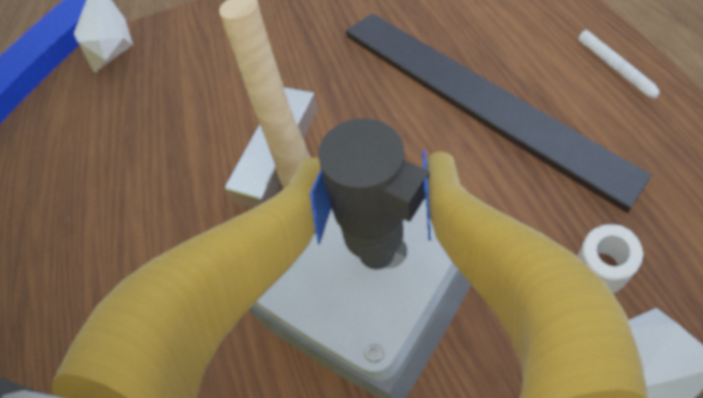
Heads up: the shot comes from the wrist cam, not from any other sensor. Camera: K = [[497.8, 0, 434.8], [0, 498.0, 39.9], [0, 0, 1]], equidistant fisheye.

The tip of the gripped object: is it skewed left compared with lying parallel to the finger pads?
yes
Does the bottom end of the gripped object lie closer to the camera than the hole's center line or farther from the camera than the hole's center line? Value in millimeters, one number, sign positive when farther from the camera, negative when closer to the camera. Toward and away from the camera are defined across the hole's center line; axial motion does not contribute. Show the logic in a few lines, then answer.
Tip at (376, 254), hole at (388, 251)
Gap along the axis ≈ 2.6 mm
Pushed straight in, it lands at (377, 257)
Its miss has a component of 4.4 px closer to the camera
Scale that way ≈ 2.81 px/mm
Offset = 4.4 / 2.81 = 1.6 mm
Answer: -1.6
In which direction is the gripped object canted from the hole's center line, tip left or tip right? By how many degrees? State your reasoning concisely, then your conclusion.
Tip at (376, 254)
50 mm back along its center line: (362, 162)
If it were straight, that would be at (353, 162)
The difference has a component of 9.3 px right
At about 4.36 px/mm, that's 9.3 / 4.36 = 2.1 mm
Its tail end leans asin(2.1 / 50) = 2° that way, so its tip points left
Answer: left, 2°
